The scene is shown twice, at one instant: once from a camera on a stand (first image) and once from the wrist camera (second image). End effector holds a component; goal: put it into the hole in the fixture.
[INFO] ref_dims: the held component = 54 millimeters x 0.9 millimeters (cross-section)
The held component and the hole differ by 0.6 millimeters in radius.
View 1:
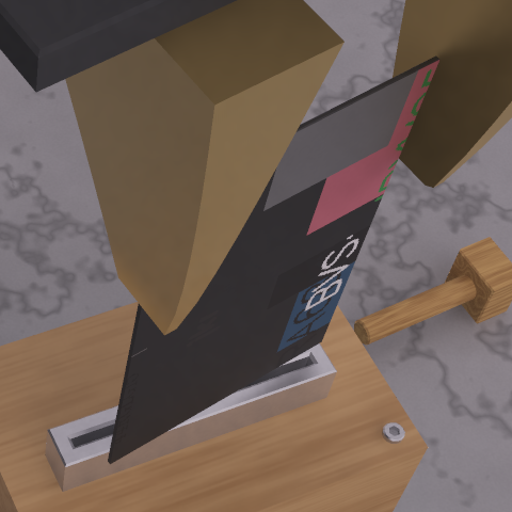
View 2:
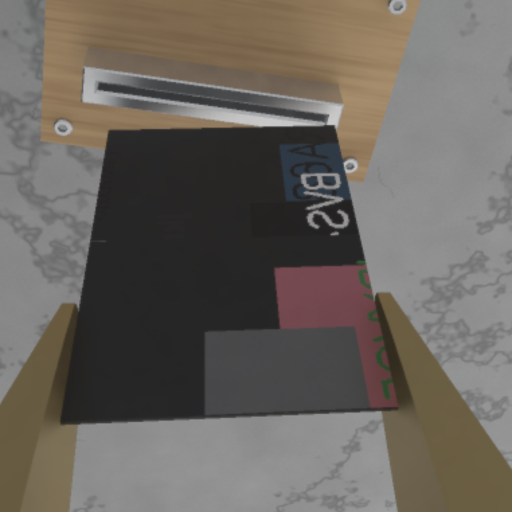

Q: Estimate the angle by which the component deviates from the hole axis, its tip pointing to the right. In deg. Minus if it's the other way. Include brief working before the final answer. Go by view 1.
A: Tip at (217, 400)
50 mm back along its center line: (262, 259)
If it were straight, that would be at (258, 251)
The difference has a component of 5.9 px to the right
At about 5.82 px/mm, that's 5.9 / 5.82 = 1.0 mm
Its back end leans asin(1.0 / 50) = 1° that way, so its tip points to the left
Final answer: -1
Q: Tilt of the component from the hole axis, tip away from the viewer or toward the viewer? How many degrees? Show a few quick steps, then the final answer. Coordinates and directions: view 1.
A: Tip at (217, 400)
50 mm back along its center line: (262, 259)
If it were straight, that would be at (258, 251)
The difference has a component of 6.7 px toward the viewer
At about 4.54 px/mm, that's 6.7 / 4.54 = 1.5 mm
Its back end leans asin(1.5 / 50) = 2° that way, so its tip points away from the viewer
Final answer: 2° away
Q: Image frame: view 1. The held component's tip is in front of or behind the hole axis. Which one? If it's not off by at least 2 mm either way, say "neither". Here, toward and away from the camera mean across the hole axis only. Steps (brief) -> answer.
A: View 1: tip at (217, 400), hole at (195, 398)
View 2: tip at (222, 128), hole at (214, 104)
Let g be the gap along the axis, d the offset away from view 1's camera, and s the offset to the right in view 1
s ≈ 4.5 mm
In view 1 it looks 0.9 mm out along the axis: 0.53 g + 0.85 d - 0.01 s = 0.9
In view 2 it looks 5.9 mm out along the axis: 0.48 g - 0.57 d + 0.67 s = 5.9
Solving: g = 4.2 mm, d = -1.5 mm
Final answer: neither
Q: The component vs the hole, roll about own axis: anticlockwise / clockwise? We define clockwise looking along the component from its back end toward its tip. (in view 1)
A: anticlockwise
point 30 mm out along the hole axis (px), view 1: (215, 317)
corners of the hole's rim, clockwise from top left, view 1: (72, 436), (308, 354), (313, 362), (76, 445)
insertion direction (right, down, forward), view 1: [-0.05, 0.56, 0.83]
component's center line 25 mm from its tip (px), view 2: (224, 190)
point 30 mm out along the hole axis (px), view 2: (216, 172)
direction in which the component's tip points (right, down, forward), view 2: [-0.07, -0.64, 0.77]
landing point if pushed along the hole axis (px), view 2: (222, 119)
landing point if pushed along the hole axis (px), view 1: (215, 410)
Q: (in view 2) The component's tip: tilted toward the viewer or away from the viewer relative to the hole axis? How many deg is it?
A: 2° toward
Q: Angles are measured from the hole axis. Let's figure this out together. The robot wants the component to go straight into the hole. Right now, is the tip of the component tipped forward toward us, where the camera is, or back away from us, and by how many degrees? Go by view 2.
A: Forward toward us, 2 degrees.
